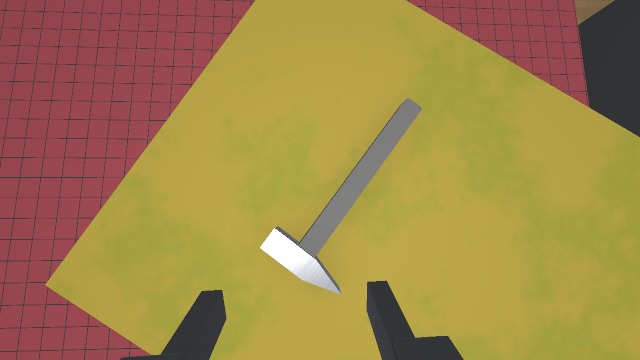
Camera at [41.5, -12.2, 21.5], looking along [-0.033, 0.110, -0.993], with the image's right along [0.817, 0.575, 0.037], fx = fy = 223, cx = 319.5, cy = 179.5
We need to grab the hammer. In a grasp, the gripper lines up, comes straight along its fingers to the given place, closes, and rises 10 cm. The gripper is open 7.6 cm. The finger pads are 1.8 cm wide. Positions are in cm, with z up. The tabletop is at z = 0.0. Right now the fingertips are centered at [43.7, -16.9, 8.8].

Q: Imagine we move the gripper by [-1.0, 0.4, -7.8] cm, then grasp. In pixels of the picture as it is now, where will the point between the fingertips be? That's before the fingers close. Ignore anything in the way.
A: [295, 251]

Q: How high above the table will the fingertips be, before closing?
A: 0.9 cm

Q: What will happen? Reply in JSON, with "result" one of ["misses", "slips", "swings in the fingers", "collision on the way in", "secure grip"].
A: {"result": "secure grip"}
